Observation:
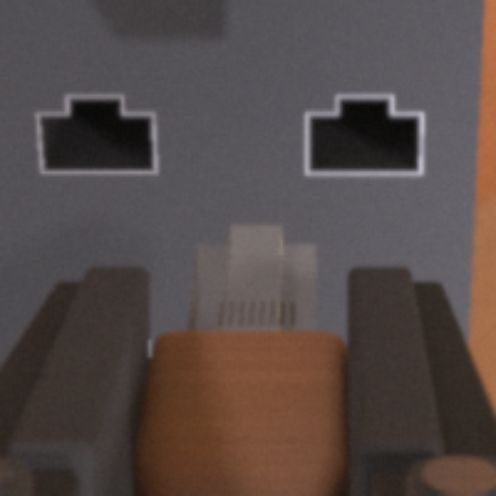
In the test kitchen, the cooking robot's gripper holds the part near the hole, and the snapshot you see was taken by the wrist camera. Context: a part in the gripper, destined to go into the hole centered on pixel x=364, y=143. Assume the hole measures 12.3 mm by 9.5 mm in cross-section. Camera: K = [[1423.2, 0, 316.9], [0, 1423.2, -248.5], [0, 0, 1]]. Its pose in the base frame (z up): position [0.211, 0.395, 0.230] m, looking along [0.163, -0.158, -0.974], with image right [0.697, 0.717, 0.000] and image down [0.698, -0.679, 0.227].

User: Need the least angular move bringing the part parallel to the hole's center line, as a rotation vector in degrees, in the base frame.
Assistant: [1, 1, 0]

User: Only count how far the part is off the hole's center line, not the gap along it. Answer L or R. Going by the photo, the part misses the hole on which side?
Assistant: L

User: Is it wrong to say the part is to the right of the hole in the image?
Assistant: Yes

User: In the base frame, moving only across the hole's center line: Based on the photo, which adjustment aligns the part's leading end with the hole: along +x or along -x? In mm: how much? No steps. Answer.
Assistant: 6 mm +x

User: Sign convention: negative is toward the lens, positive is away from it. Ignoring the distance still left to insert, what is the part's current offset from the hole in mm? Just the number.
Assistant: 2

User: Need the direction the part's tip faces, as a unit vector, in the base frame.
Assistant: [-0.06, 0.06, -1.00]

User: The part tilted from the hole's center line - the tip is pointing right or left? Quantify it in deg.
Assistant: 0 degrees

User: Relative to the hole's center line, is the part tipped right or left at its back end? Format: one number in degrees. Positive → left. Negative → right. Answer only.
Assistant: 0

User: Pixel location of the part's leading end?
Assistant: (257, 270)

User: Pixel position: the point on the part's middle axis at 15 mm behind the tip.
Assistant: (250, 381)

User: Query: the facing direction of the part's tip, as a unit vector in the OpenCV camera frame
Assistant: [0.00, -0.31, 0.95]

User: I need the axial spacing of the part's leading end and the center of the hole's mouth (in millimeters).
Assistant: 18

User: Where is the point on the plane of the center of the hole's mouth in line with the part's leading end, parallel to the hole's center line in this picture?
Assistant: (263, 161)

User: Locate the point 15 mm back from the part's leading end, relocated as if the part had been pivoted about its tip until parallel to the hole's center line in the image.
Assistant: (250, 384)
